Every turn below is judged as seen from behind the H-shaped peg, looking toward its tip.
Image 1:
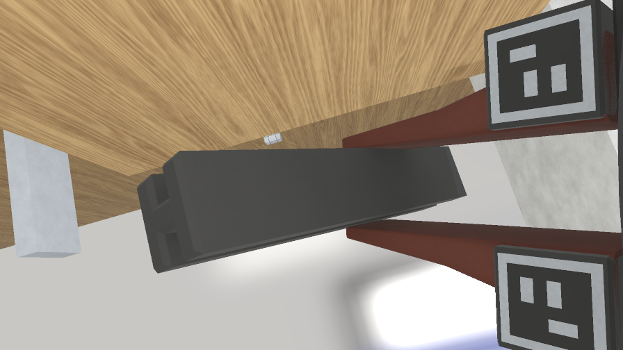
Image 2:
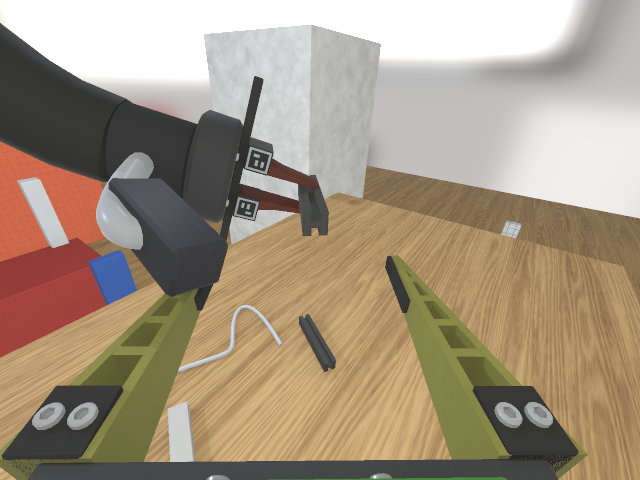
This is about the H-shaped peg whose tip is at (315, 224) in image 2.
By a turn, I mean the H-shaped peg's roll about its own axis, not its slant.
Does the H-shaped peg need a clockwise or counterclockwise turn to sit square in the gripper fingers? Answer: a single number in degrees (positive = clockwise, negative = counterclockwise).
-18

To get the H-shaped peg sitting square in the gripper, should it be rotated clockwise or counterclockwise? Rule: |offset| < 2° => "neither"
counterclockwise
